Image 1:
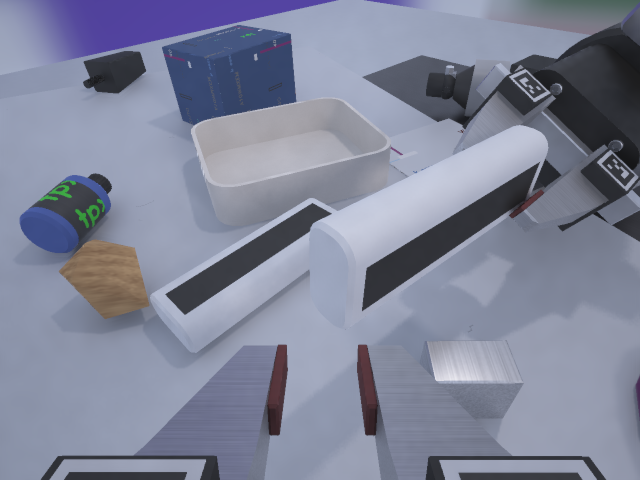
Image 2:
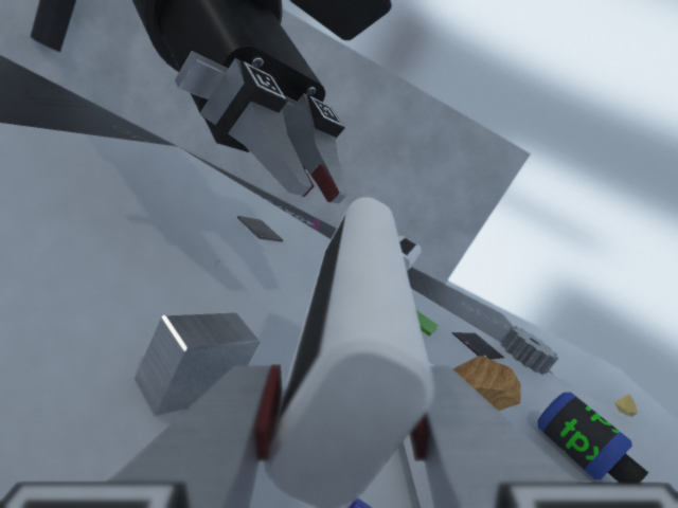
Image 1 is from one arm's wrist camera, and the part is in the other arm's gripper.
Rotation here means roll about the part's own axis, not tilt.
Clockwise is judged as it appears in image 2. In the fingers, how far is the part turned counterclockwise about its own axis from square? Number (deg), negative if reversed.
-28
